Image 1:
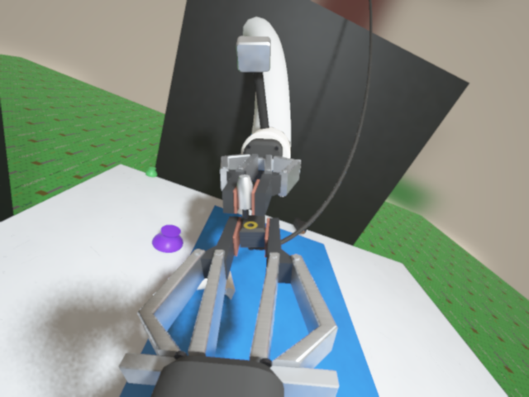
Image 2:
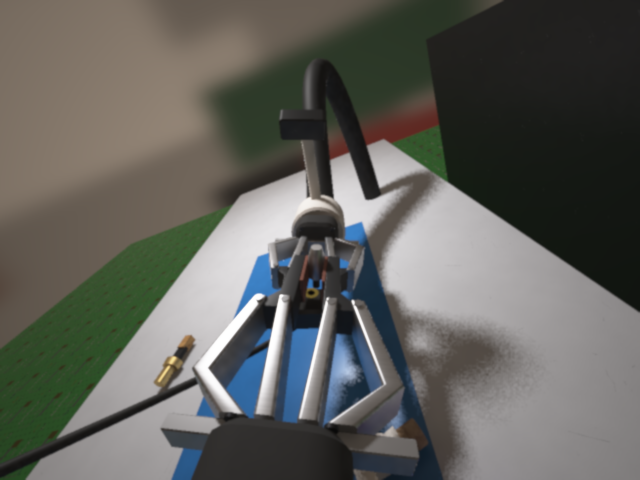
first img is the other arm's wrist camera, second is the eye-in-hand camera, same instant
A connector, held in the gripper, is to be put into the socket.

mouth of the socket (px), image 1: (250, 225)
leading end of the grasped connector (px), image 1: (245, 218)
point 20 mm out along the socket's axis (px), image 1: (250, 203)
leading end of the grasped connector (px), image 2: (316, 286)
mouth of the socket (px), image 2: (311, 292)
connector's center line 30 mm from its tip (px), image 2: (316, 254)
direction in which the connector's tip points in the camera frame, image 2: [-0.01, 0.87, 0.50]
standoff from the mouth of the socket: 6.3 mm
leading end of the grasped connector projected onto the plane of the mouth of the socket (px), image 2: (316, 293)
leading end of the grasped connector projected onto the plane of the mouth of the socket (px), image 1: (246, 224)
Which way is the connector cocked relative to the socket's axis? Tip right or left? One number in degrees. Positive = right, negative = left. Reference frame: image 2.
0
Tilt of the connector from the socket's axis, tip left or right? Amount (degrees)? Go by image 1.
0 deg
